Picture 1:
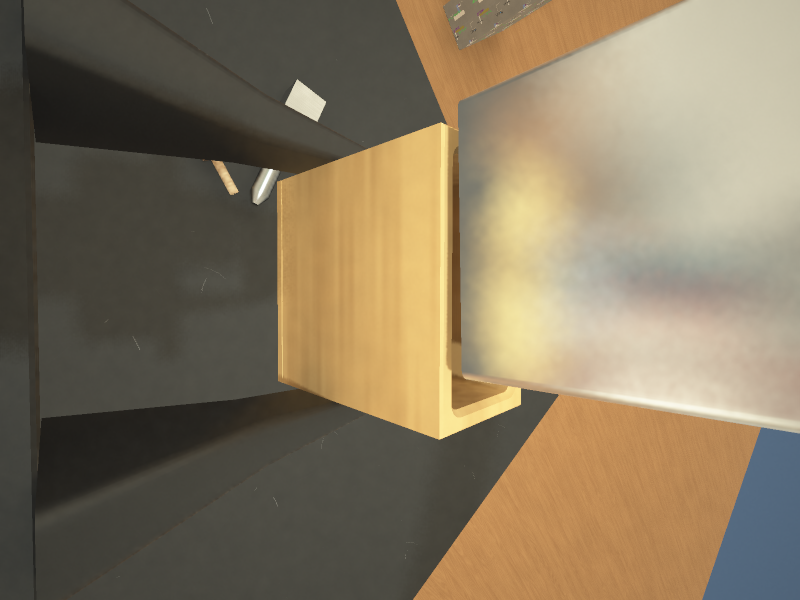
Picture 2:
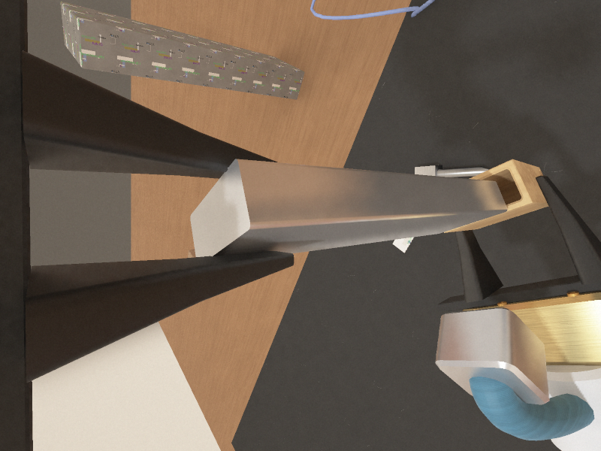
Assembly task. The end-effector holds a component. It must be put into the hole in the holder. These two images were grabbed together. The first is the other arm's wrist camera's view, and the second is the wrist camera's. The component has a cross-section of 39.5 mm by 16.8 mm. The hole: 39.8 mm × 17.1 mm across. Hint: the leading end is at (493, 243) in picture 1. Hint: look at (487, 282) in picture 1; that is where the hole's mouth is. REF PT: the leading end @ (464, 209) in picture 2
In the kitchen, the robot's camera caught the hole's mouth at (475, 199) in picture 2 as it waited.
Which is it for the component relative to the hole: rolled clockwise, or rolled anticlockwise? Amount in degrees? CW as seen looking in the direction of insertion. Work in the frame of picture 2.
1.2 deg clockwise

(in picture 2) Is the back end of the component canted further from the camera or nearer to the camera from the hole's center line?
further

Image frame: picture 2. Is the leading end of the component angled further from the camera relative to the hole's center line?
no

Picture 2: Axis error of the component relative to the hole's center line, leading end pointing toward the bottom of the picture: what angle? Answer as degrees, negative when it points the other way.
-1.1

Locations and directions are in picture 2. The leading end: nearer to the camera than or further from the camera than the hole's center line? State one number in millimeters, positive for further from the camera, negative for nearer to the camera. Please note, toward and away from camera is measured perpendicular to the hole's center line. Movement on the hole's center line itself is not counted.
+4.1

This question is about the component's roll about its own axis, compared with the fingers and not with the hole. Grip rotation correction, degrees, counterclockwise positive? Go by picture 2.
-19.5°

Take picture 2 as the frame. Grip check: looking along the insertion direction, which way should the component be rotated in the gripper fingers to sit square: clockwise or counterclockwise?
Clockwise

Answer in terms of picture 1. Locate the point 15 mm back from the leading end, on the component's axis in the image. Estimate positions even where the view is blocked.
(594, 230)

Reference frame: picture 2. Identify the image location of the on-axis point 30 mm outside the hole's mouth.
(449, 197)

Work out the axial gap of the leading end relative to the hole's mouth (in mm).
3.3

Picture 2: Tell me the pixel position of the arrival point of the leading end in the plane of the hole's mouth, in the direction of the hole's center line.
(466, 209)

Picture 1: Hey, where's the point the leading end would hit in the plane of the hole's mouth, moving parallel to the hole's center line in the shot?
(475, 244)

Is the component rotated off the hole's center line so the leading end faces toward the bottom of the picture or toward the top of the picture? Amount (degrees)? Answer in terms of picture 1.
2.4 deg down
